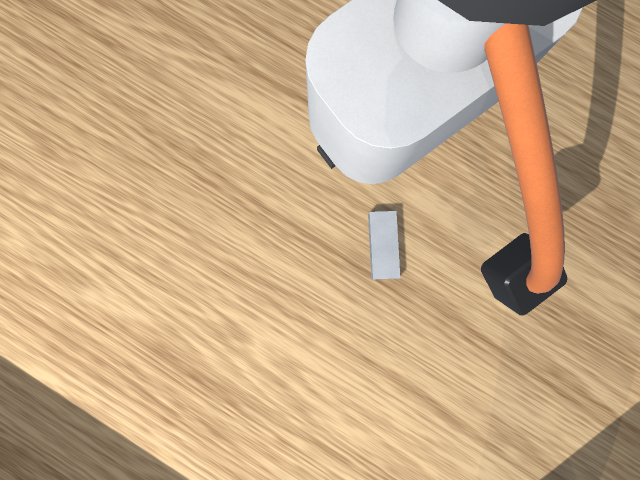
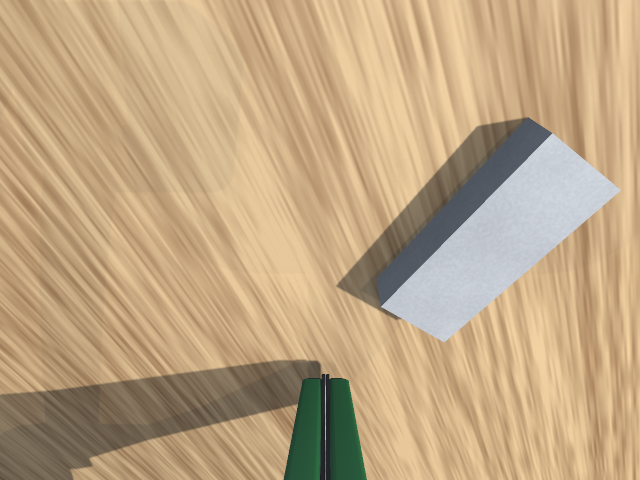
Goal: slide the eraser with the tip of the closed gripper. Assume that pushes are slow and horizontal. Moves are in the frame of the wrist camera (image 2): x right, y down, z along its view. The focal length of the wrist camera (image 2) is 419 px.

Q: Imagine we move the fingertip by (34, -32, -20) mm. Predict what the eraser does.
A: It slides, and turns counterclockwise by about 15° (seen from above).

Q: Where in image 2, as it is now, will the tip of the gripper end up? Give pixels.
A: (464, 294)

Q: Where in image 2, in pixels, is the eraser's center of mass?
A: (482, 240)
